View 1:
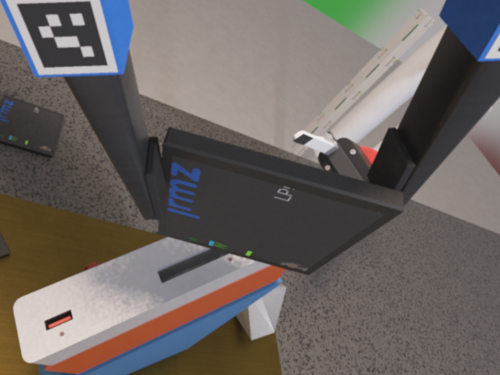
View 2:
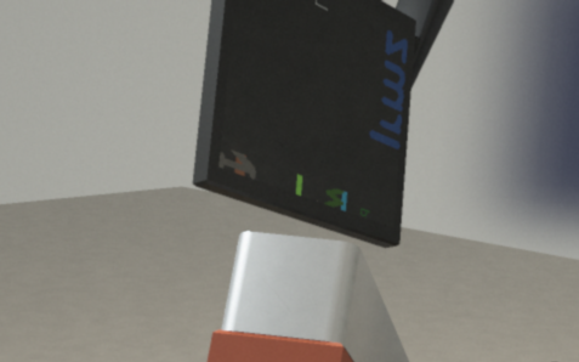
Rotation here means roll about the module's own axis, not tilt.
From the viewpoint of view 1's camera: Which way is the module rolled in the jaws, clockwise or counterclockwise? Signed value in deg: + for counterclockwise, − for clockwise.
-15
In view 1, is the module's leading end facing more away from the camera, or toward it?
away
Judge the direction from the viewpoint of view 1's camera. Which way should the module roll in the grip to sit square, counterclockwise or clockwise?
counterclockwise
